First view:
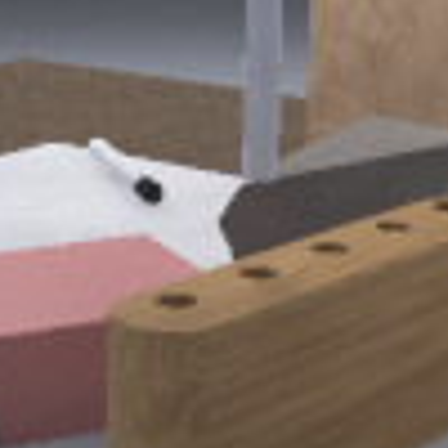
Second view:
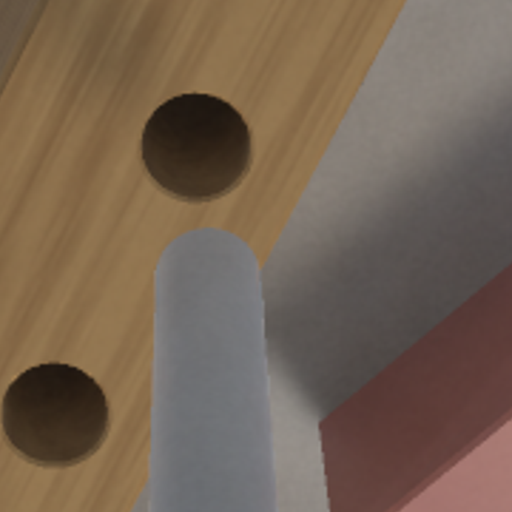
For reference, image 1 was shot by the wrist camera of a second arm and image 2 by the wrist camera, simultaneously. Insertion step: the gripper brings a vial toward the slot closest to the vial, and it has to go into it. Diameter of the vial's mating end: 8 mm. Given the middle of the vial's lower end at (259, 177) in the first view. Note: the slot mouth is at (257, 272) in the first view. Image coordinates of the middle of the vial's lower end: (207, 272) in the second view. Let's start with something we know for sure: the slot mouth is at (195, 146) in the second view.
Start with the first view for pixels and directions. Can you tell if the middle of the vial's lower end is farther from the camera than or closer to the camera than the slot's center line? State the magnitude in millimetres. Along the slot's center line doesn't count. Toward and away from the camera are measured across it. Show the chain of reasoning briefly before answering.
The first view: tip at (259, 177), slot at (257, 272)
The second view: tip at (207, 272), slot at (195, 146)
Let g be the gap along the axis, d the offset away from the first view's camera, and s the offset to the right in the first view
s ≈ -0.1 mm
In the first view it looks 21.6 mm out along the axis: 0.95 g + 0.31 d = 21.6
In the second view it looks 9.6 mm out along the axis: 0.32 g + 0.93 d + 0.19 s = 9.6
Solving: g = 21.8 mm, d = 2.8 mm
So: Farther, 2.8 mm
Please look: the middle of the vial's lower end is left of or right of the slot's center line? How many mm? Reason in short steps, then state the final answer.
Tip at (259, 177), slot at (257, 272)
Gap along the axis ≈ 21.8 mm
Pushed straight in, it lands at (257, 268)
Its miss has a component of 0.4 px left
Scale that way ≈ 4.31 px/mm
Offset = 0.4 / 4.31 = 0.1 mm
So: Left, 0.1 mm
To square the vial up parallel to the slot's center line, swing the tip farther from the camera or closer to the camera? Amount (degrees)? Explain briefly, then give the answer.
If it were straight, the vial would be seen about 76° from end-on
It's seen about 77° from end-on
Its rear end leans 77 - 76 = 1° farther from the camera, so its tip points closer to the camera
So: Farther, 1°
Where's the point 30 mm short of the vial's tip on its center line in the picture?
(263, 47)
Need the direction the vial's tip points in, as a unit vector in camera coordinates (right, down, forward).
[-0.02, 0.95, 0.32]
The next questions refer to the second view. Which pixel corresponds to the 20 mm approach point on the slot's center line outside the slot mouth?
(197, 229)
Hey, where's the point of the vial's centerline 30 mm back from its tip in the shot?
(211, 448)
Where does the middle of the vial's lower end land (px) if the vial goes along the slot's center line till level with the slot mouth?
(204, 178)
